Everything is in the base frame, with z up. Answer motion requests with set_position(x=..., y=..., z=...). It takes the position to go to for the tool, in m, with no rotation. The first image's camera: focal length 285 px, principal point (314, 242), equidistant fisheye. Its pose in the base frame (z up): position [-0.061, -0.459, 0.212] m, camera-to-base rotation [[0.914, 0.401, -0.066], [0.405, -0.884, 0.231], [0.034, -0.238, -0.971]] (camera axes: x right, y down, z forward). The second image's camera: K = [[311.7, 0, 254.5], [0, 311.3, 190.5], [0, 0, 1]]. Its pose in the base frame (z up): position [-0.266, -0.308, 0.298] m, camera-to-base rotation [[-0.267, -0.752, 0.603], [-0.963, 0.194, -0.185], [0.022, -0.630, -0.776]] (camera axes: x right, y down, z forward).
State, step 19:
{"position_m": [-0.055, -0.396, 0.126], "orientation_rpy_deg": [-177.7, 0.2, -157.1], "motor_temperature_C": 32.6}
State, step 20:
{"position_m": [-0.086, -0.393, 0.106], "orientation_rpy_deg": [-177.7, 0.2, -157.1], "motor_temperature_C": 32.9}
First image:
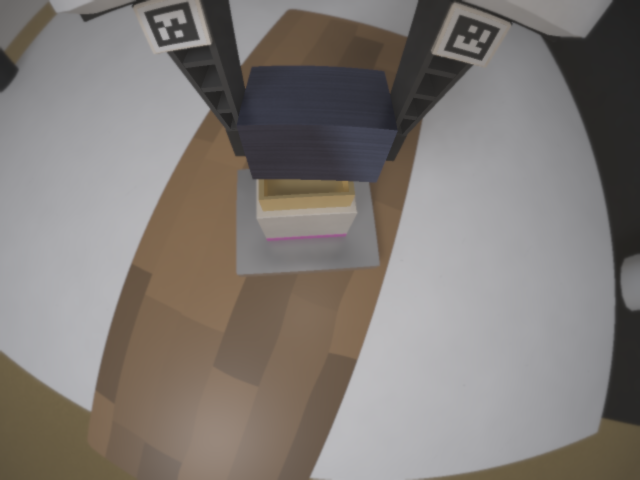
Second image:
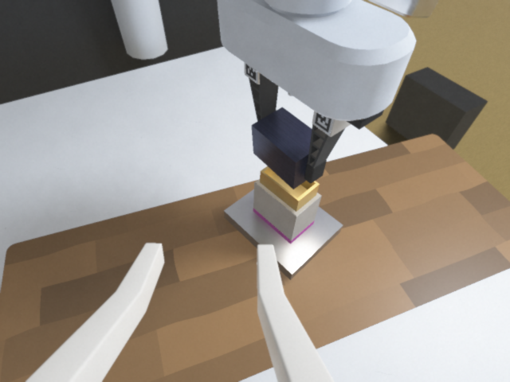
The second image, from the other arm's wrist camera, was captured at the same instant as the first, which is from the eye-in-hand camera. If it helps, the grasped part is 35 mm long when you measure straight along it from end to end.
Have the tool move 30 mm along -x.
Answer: set_position(x=-0.116, y=-0.393, z=0.106)

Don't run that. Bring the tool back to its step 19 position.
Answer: set_position(x=-0.055, y=-0.396, z=0.126)
